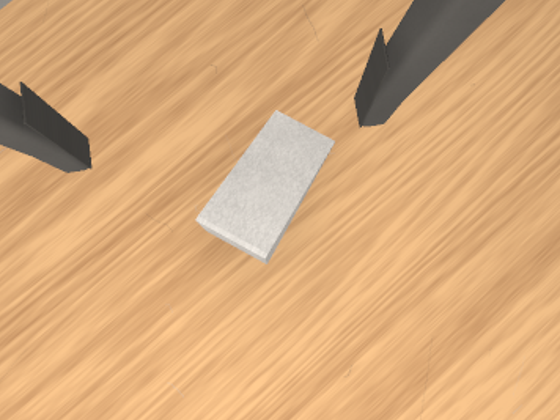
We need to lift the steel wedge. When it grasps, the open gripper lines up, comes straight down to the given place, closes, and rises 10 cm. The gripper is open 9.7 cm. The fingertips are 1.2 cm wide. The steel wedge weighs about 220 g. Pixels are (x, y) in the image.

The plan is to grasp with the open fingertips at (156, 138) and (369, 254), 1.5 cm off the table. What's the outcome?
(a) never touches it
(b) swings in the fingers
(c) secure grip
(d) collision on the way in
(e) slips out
c
